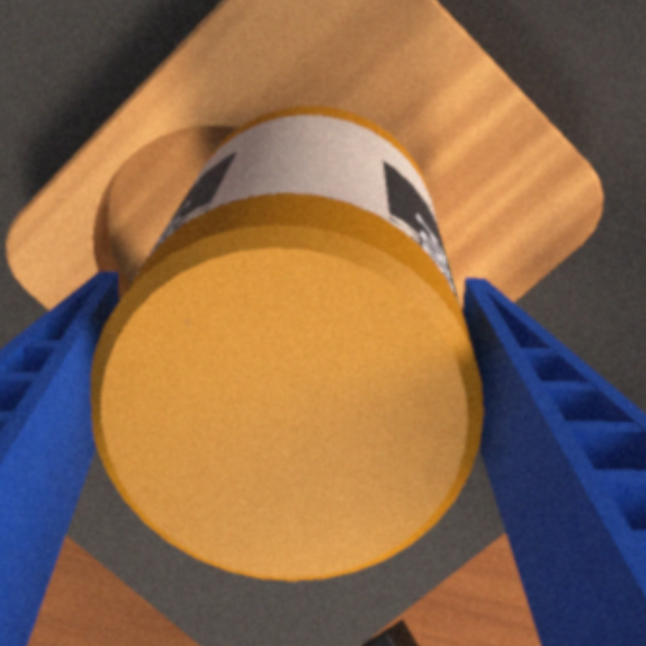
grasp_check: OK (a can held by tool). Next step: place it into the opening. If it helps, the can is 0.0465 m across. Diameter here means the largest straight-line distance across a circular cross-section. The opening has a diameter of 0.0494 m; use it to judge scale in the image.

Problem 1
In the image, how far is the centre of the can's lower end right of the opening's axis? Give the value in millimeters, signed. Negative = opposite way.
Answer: 17.2

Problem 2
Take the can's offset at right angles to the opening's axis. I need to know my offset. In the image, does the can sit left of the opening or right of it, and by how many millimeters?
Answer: Right of it, 17.2 mm

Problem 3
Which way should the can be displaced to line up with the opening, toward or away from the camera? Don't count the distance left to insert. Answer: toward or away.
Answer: away

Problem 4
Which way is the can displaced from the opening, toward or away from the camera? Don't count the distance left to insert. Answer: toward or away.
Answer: toward
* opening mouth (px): (216, 247)
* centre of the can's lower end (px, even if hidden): (311, 223)
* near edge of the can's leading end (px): (333, 116)
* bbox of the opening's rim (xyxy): [93, 126, 340, 360]
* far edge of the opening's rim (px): (196, 359)
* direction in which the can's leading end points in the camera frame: [0.06, -0.30, 0.95]
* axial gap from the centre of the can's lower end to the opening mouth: 2.3 mm
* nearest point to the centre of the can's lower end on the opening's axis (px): (215, 251)
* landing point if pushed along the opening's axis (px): (311, 219)
